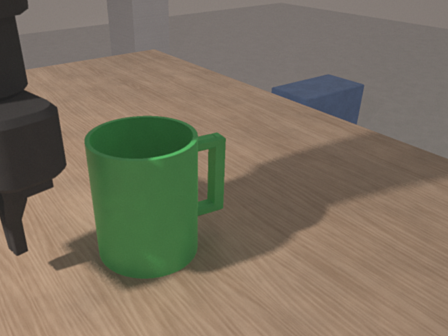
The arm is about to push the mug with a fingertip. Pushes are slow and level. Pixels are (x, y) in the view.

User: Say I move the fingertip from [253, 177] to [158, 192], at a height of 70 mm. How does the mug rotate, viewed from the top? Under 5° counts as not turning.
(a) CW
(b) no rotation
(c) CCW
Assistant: a
